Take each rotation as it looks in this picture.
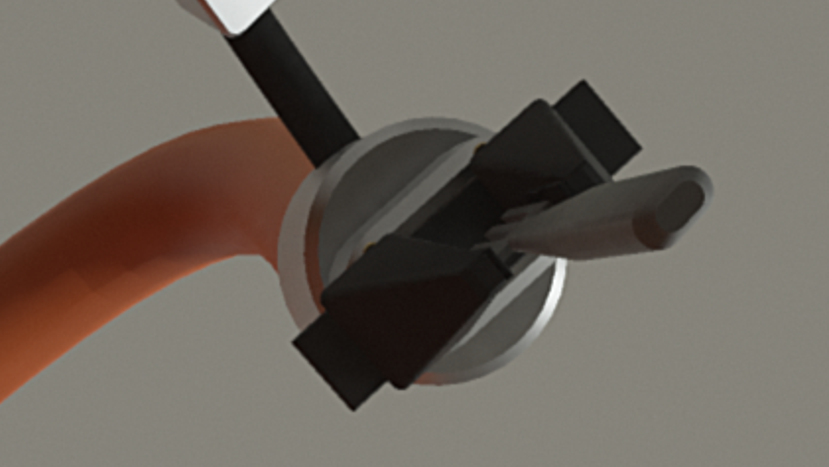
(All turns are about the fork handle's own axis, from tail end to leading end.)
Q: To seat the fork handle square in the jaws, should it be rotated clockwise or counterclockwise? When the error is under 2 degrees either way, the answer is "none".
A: clockwise
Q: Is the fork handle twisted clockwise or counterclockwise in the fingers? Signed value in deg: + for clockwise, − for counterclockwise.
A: -4
